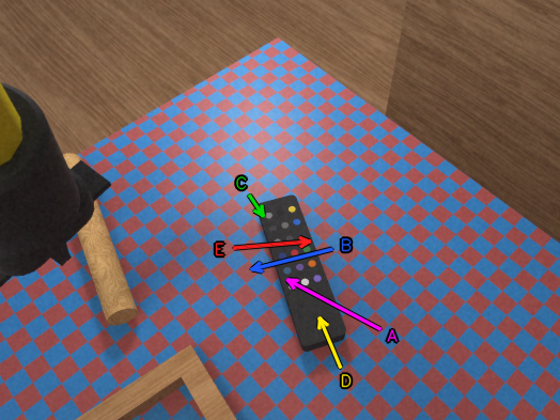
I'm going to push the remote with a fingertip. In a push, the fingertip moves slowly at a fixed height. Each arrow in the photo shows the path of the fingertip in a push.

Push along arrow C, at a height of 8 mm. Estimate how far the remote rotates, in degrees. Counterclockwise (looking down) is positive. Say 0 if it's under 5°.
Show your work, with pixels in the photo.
The push goes from [249, 195] to [263, 215].
In the photo, it goes mostly down.
The center of mass is at [298, 267].
The push's line passes through the center of mass.
Pushing down, through the center of mass, slides it with almost no turn.
Answer: 0
